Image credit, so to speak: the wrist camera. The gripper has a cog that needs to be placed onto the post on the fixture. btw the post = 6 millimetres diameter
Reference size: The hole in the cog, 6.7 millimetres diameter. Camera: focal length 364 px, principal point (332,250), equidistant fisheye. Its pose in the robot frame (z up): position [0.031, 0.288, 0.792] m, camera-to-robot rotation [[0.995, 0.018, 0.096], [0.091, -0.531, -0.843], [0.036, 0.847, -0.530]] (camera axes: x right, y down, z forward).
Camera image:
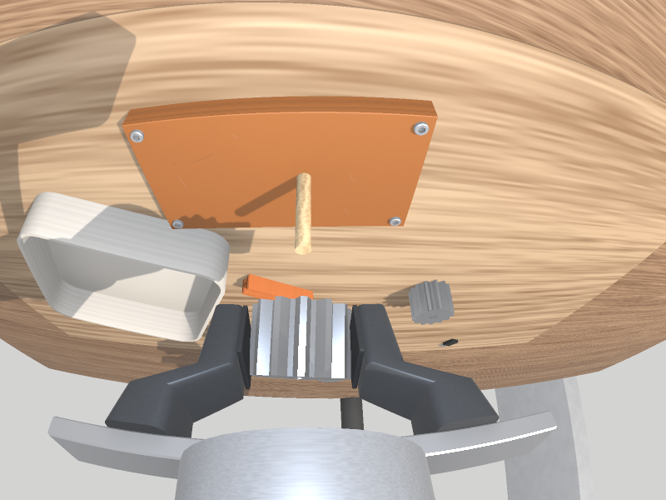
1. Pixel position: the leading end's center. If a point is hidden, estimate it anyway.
(301,308)
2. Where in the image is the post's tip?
(302,250)
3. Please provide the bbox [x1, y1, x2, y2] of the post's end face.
[294, 245, 311, 254]
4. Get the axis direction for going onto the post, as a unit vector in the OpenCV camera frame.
[-0.04, -0.85, 0.53]
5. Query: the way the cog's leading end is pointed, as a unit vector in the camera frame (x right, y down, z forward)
[0.02, -0.93, 0.38]
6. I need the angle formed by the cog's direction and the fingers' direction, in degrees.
31.3 degrees
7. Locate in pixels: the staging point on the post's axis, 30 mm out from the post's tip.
(302,329)
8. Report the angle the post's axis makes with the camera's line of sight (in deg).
58.0 degrees
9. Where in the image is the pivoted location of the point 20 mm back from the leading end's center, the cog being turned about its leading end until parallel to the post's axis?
(302,367)
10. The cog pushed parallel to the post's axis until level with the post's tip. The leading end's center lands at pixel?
(302,250)
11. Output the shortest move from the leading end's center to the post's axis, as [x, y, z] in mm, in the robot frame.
[0.2, 0.0, 0.0]
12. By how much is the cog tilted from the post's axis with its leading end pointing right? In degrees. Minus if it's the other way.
2.2
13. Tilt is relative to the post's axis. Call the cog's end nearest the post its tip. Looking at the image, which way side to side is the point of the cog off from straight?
Right
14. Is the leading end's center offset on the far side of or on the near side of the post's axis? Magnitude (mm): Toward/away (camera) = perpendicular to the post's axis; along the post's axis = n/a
0 mm
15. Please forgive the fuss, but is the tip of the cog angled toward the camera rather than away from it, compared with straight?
Yes
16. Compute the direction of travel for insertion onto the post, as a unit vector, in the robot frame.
[0.00, 0.00, -1.00]
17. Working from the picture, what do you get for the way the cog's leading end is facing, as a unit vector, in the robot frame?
[0.04, 0.17, -0.98]
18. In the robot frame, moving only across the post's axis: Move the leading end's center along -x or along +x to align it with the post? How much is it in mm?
0 mm
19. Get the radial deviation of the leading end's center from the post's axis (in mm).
0 mm
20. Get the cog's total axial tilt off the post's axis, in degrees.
10.2 degrees
